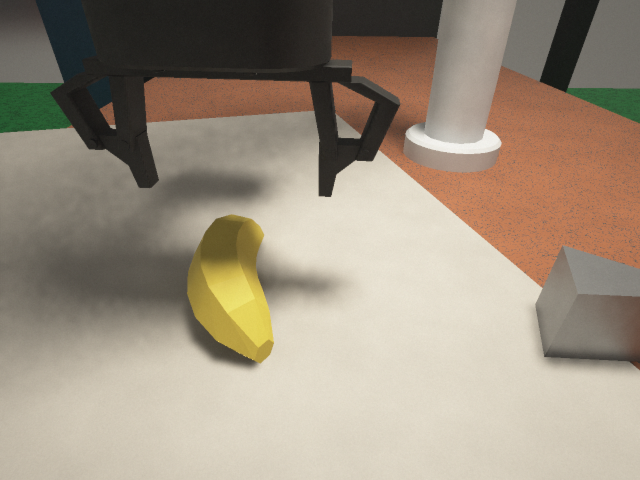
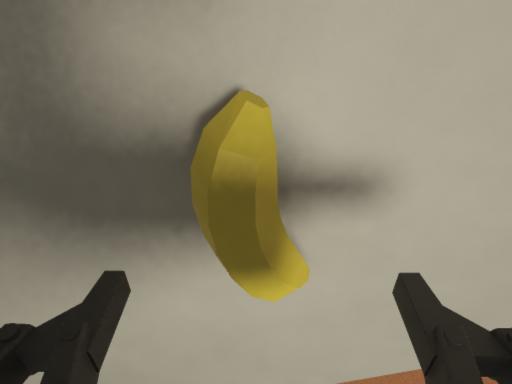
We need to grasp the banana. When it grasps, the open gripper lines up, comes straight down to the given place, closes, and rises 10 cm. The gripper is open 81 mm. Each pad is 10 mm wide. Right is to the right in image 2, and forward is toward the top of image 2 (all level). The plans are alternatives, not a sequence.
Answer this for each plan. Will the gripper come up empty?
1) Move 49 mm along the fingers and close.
No.
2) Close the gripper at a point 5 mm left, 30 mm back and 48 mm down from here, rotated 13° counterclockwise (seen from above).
No.
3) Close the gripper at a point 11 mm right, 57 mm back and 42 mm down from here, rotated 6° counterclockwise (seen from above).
Yes.
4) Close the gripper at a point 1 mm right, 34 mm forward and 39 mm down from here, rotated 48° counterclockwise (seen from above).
Yes.
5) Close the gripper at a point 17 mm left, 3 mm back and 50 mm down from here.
No.
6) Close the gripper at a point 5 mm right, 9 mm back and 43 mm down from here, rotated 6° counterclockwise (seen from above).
No.
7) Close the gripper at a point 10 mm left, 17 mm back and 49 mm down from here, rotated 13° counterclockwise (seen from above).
No.
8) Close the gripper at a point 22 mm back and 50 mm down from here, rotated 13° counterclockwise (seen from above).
No.
